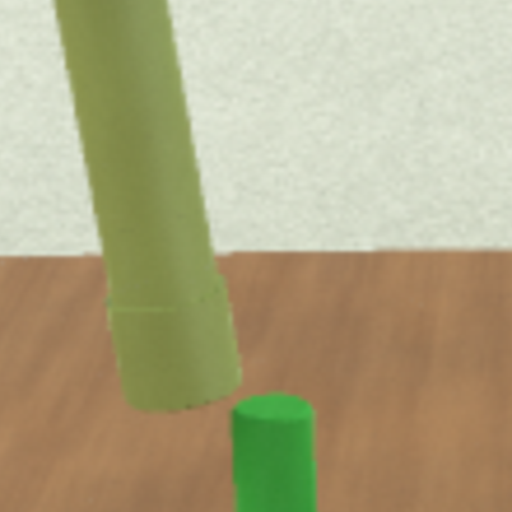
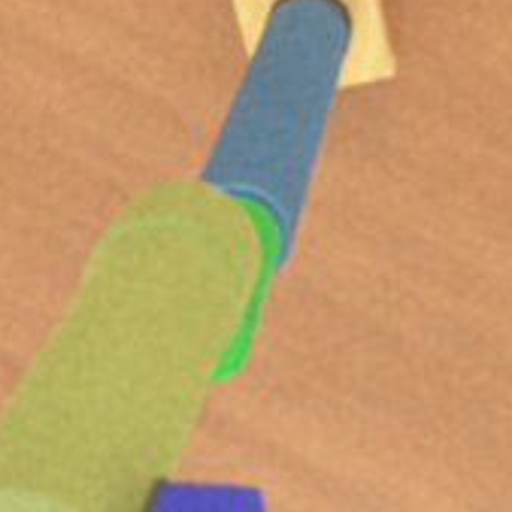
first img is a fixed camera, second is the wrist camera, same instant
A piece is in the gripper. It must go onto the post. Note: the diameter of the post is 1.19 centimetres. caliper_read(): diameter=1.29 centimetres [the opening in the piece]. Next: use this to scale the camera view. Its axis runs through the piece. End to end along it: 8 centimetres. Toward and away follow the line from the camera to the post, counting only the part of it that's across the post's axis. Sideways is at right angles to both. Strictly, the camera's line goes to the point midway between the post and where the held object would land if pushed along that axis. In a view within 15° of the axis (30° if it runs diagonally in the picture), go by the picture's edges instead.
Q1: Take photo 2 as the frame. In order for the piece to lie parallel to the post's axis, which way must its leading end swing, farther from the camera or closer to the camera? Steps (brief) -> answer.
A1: Leading end at x=184, y=252
50 mm back along its center line: x=98, y=425
If it were straight, that would be at x=88, y=488
The difference has a component of 60.0 px closer to the camera
At about 9.94 px/mm, that's 60.0 / 9.94 = 6.0 mm
Its rear end leans asin(6.0 / 50) = 7° that way, so its leading end points farther from the camera
=> Closer
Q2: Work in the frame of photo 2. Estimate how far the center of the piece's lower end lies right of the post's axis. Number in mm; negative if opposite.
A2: -5.1
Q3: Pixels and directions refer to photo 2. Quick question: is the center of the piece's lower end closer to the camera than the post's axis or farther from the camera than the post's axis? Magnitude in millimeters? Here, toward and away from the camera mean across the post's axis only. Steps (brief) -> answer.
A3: Photo 2: leading end at x=184, y=252, post at x=198, y=340
Photo 1: leading end at x=183, y=389, post at x=271, y=405
Let g be the gap along the axis, d the offset away from photo 2's camera, and s the offset to the right in photo 2
s ≈ -5.1 mm
In photo 2 it looks -8.7 mm out along the axis: 0.48 g + 0.88 d + 0.02 s = -8.7
In photo 1 it looks 2.9 mm out along the axis: 0.95 g + 0.02 d + 0.33 s = 2.9
Solving: g = 5.1 mm, d = -12.5 mm
=> Closer, 12.5 mm
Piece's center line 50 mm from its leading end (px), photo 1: x=119, y=49
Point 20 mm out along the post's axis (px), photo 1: x=264, y=272
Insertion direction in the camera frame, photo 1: [0.03, 0.94, 0.34]
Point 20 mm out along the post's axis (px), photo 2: x=168, y=425
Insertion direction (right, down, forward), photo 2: [0.05, -0.36, 0.93]
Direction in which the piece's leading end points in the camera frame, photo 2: [0.03, -0.25, 0.97]
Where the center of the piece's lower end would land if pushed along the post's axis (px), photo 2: x=192, y=233
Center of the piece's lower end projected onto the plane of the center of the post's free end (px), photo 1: x=185, y=423
